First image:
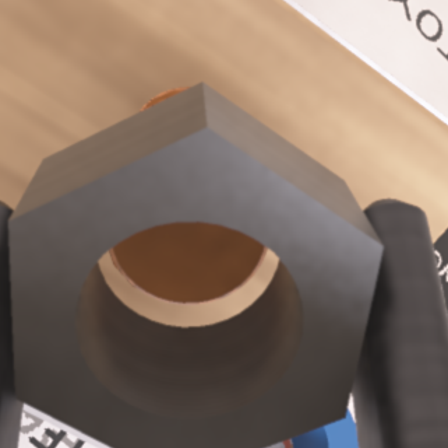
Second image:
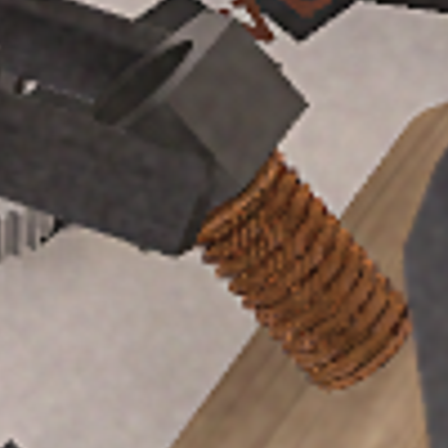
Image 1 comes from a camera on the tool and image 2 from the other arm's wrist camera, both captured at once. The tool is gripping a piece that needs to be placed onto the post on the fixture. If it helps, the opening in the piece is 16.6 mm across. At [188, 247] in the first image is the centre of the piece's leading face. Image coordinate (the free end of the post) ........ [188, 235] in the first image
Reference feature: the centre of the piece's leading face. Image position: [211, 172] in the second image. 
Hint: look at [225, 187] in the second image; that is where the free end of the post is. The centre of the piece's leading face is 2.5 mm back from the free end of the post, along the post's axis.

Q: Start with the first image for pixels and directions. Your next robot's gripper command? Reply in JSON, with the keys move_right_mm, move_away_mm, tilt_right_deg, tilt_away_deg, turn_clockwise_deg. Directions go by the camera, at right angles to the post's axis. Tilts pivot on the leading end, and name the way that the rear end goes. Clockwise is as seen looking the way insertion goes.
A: {"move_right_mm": 0.0, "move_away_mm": 0.0, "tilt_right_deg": 0, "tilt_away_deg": 0, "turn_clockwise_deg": 0}

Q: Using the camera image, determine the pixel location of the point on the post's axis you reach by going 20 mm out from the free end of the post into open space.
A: [188, 356]

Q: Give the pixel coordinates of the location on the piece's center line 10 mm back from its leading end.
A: [189, 302]

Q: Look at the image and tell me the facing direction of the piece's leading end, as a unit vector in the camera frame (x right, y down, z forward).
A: [-0.01, -0.45, 0.89]

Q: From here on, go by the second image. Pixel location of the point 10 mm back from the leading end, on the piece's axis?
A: [157, 110]

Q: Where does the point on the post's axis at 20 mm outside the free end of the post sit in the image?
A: [117, 62]

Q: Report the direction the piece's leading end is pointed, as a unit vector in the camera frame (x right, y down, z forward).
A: [0.66, 0.72, 0.23]

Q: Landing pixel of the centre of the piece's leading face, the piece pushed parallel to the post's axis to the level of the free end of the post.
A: [224, 187]

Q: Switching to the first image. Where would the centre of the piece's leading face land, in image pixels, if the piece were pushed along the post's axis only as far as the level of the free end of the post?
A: [188, 235]
